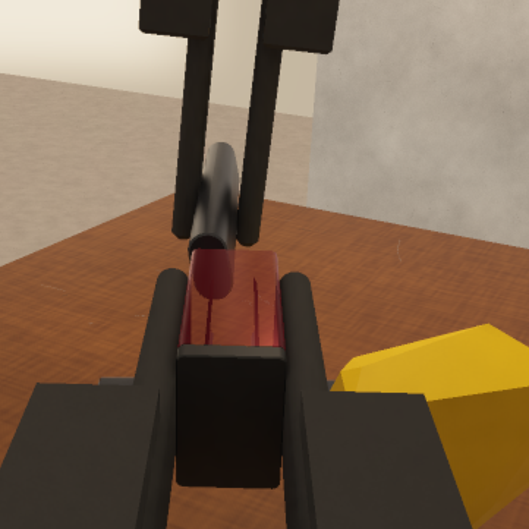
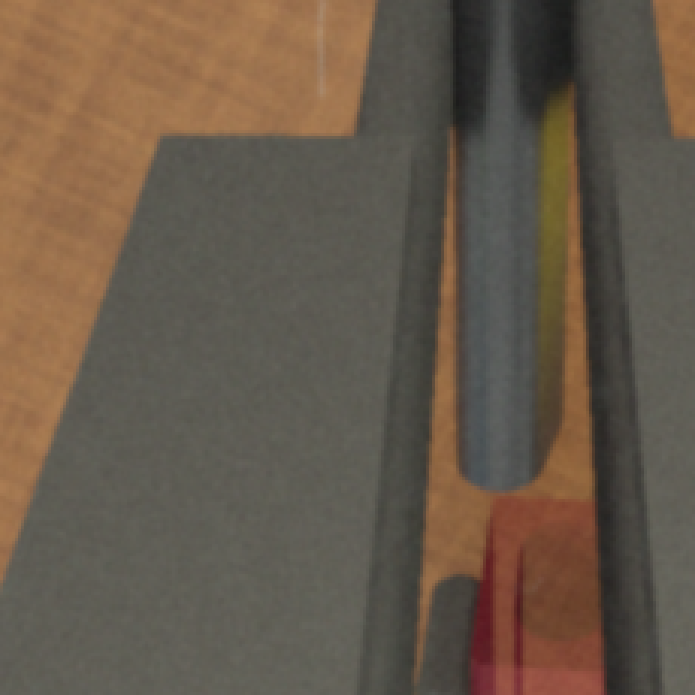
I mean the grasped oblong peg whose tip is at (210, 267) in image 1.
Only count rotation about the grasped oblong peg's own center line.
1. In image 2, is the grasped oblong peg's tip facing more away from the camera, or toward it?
away
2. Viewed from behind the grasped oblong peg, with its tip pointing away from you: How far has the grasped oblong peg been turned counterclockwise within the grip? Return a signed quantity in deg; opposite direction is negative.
-16
